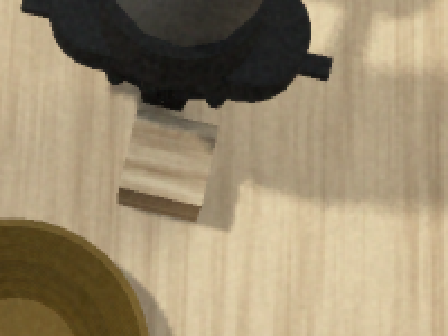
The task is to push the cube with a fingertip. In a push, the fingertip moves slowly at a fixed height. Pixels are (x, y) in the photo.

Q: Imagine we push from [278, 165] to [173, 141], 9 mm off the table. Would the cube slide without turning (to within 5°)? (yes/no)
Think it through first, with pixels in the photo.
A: In the photo, it goes mostly left.
The center of mass is at [167, 166]. Projected to the push's height, it's at [166, 170].
The push's line passes above the center of mass.
Pushing left, above the center of mass, turns it counterclockwise.
Answer: no
